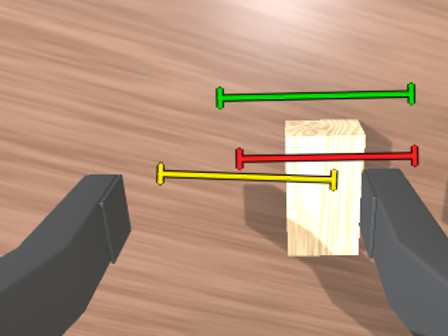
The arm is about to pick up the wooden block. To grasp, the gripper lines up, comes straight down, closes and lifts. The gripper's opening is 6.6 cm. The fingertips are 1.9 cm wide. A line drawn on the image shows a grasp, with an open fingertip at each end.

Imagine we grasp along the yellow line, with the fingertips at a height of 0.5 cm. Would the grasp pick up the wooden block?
No
